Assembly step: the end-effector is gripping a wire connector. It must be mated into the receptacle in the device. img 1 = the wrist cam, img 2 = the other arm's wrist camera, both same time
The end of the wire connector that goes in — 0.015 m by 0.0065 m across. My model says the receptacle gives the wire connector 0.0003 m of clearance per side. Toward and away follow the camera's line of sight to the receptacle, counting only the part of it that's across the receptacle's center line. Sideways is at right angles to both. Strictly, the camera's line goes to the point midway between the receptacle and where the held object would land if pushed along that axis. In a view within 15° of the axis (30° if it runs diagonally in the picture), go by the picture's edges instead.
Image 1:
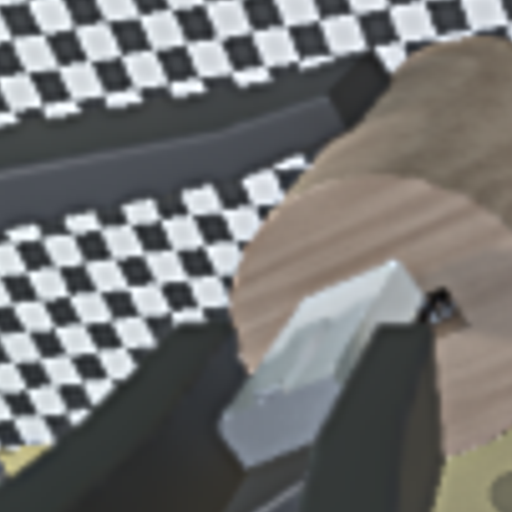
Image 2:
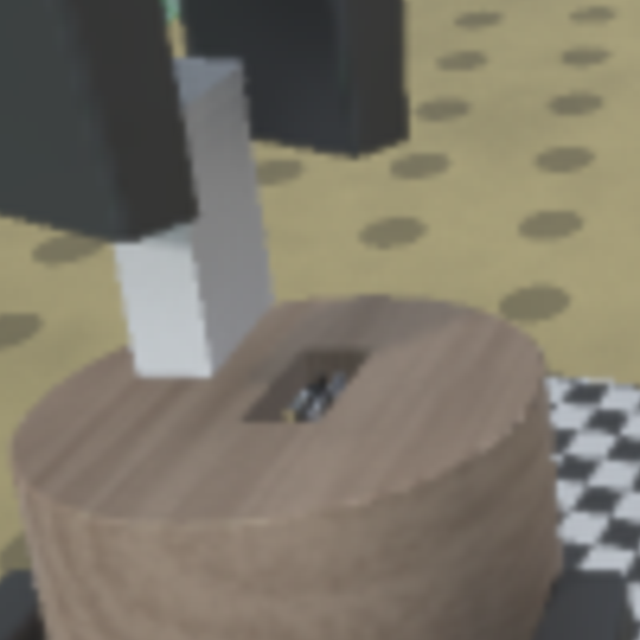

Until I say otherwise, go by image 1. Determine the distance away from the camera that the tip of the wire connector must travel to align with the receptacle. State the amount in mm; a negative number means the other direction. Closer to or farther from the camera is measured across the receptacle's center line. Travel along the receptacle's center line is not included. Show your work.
Image 1: tip at (364, 297), receptacle at (409, 326)
Image 2: tip at (209, 339), receptacle at (310, 383)
Let g be the gap along the axis, d the offset away from image 1's camera, and s the offset to the right in image 1
s ≈ -7.2 mm
In image 1 it looks -1.0 mm out along the axis: 0.6 g + 0.8 d + 0.03 s = -1.0
In image 2 it looks 5.6 mm out along the axis: 0.91 g - 0.41 d + 0.08 s = 5.6
Solving: g = 4.7 mm, d = -4.5 mm
Answer: 4.5
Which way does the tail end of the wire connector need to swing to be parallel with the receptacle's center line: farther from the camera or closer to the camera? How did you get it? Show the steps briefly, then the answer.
If it were straight, the wire connector would be seen about 37° from end-on
It's seen about 40° from end-on
Its tail end leans 40 - 37 = 3° farther from the camera, so its tip points closer to the camera
Answer: Closer
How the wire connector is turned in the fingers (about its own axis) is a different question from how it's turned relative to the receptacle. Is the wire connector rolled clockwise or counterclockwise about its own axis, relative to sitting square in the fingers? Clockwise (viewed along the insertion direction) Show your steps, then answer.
Across its tip, its midline runs from (351, 278) to (377, 315)
Square in the fingers, that would run from (362, 276) to (367, 317)
So it's rolled about 27° counterclockwise
Answer: Counterclockwise
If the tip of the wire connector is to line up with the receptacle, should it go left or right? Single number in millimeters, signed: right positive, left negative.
7.2
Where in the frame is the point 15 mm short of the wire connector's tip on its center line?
(320, 369)
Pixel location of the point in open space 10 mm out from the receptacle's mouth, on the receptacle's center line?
(386, 369)
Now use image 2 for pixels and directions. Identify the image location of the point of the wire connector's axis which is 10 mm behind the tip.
(193, 240)
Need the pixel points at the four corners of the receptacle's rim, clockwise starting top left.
(302, 348), (375, 348), (317, 423), (237, 423)
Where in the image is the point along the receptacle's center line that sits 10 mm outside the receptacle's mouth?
(296, 285)
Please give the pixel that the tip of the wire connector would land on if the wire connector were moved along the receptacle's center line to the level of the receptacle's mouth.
(217, 385)
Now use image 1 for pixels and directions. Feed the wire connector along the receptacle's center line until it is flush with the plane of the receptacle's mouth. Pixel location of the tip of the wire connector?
(376, 278)
